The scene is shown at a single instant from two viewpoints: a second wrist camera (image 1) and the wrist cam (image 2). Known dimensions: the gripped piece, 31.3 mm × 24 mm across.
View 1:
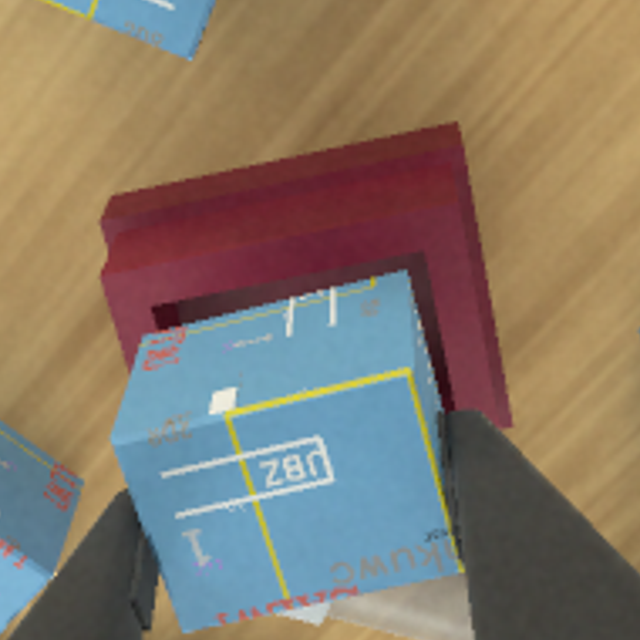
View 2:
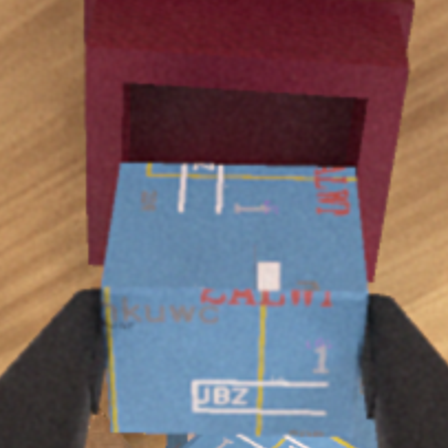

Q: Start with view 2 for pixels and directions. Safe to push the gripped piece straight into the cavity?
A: No. Roll the gripped piece 3° clockwise, as seen from its back end. Move the gripped piece 3.2 mm toward the camera. Then push it straight in.
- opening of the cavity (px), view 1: (309, 377)
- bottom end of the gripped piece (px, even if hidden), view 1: (301, 393)
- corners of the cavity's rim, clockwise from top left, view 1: (150, 306), (424, 250), (462, 445), (205, 493)
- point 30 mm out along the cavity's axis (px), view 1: (302, 493)
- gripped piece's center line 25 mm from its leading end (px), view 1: (293, 494)
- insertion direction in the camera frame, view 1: [0.03, -0.47, 0.88]
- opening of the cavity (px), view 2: (239, 172)
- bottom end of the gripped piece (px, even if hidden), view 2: (236, 235)
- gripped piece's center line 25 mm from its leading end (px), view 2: (233, 352)
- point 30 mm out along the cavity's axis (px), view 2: (235, 299)
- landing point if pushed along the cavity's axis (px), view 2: (237, 191)
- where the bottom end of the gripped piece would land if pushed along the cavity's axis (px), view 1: (304, 354)
